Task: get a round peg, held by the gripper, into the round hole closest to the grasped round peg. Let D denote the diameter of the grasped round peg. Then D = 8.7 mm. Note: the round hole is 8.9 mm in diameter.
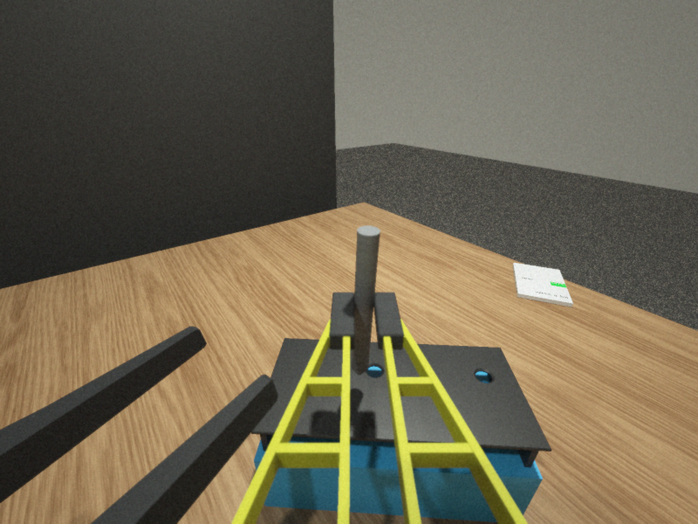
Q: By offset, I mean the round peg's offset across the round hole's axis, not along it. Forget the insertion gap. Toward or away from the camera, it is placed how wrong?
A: Too much toward the camera

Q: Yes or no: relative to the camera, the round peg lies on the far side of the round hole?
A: No

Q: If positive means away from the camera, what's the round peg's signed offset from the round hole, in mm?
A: -12.8 mm

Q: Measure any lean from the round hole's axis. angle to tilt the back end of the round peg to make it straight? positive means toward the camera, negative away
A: -2.9°

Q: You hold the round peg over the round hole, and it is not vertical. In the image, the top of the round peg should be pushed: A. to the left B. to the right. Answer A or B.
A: A

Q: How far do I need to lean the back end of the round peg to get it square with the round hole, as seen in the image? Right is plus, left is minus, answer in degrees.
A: -1.6°

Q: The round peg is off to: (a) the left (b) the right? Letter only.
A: a

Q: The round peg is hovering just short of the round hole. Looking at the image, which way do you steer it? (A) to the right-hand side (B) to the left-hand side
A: A
